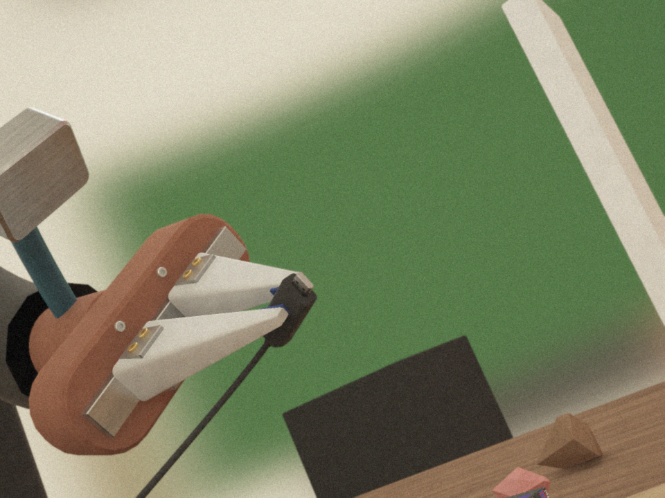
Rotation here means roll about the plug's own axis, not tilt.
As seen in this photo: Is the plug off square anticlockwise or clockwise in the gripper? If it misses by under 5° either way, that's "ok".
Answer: clockwise
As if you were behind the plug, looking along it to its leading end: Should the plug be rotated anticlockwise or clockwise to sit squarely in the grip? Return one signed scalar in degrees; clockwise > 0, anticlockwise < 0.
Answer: 19.4
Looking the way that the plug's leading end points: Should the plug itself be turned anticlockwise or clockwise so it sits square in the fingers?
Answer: clockwise
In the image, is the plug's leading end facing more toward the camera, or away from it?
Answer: toward
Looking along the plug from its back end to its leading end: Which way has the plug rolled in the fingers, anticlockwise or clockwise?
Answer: anticlockwise
